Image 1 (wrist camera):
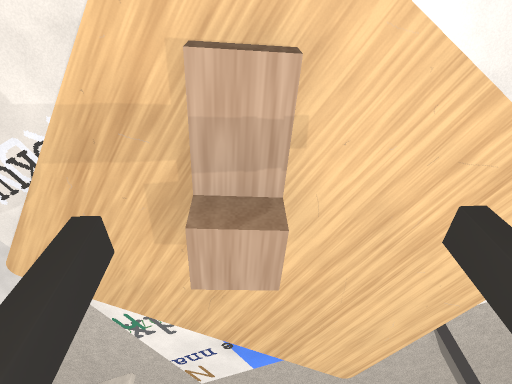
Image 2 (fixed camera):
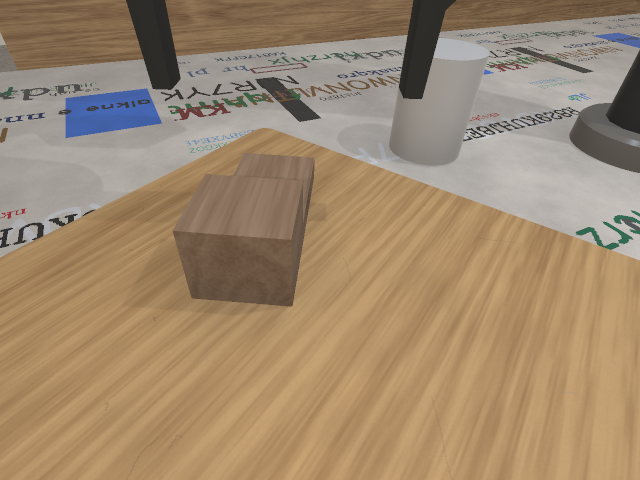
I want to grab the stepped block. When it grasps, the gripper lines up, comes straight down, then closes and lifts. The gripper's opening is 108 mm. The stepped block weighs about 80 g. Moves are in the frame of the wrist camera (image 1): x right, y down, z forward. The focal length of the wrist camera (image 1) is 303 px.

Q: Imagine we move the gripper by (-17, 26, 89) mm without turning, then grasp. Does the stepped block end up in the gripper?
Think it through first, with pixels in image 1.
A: Open fingertips: (152, 257) and (329, 252)
Their height above the table: 15 mm
Way in: clear.
The fingers overlap it by 26 mm from their tips.
Width at the pads: 47 mm
Once gripped, the pads press on it head-on.
Weight: about 80 g
Center of mass: (238, 198), 41 mm horizontally from the middle of where it's gripped
The pads can hold that.
Answer: Yes.

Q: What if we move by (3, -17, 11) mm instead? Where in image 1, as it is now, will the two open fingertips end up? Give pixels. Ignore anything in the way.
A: (133, 180) and (439, 173)

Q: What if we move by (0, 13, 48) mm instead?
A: (158, 247) and (385, 241)

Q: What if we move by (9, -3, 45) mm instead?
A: (175, 213) and (407, 207)
